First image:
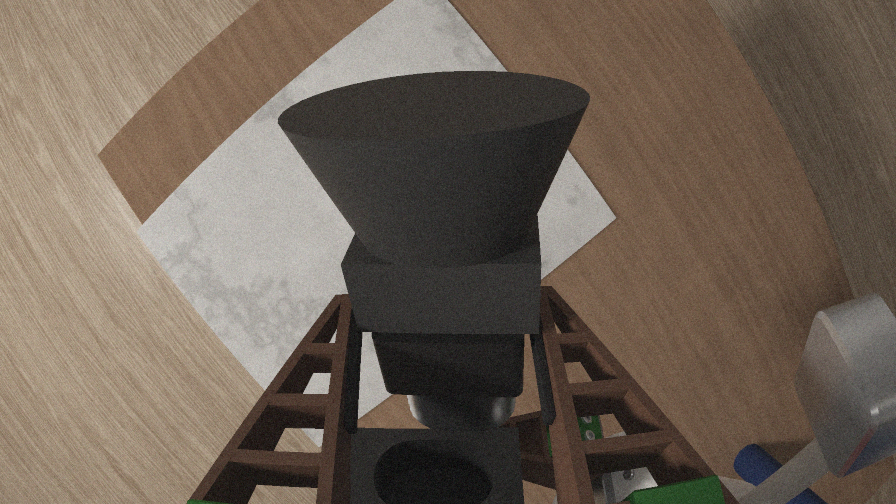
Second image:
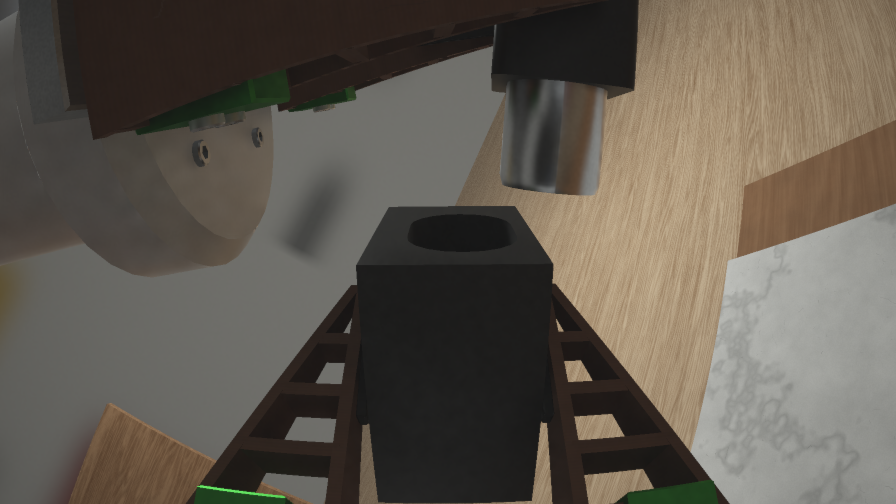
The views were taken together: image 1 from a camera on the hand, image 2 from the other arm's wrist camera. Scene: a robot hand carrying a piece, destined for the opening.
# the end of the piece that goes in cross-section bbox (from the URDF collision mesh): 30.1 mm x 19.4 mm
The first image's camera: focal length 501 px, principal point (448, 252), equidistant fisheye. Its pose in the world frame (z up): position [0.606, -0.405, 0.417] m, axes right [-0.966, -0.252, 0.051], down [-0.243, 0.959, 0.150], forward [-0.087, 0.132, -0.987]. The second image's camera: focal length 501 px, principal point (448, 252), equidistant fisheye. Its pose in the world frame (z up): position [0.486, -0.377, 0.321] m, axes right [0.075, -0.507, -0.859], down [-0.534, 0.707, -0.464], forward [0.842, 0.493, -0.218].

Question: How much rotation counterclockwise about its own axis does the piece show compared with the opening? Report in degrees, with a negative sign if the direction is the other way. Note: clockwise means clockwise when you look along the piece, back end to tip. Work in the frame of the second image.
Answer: -5
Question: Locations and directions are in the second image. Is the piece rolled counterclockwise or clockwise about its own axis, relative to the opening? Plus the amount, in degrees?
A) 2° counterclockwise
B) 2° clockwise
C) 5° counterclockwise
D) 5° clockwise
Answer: D
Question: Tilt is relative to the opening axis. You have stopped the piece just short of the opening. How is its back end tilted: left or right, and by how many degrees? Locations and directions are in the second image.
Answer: Right, 4°
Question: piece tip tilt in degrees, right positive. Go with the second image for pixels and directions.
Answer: -4
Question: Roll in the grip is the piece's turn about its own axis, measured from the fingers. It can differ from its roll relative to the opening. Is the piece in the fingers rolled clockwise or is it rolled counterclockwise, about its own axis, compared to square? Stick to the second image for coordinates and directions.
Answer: clockwise
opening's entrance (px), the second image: (461, 230)
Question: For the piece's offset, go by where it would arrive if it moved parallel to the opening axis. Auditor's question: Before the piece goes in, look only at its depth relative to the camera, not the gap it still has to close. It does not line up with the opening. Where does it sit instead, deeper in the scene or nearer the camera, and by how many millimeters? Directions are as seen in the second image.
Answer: Nearer the camera, 6.5 mm
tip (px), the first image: (462, 404)
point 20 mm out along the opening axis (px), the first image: (429, 442)
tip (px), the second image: (546, 186)
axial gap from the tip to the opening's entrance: 11.3 mm
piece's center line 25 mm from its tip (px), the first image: (455, 343)
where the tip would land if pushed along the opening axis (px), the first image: (462, 424)
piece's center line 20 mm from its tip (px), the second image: (554, 89)
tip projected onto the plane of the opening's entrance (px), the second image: (544, 239)
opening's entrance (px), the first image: (433, 475)
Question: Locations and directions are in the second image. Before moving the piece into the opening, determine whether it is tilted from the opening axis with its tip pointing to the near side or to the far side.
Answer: near side
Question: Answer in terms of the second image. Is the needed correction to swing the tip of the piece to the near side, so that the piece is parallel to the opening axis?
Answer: no
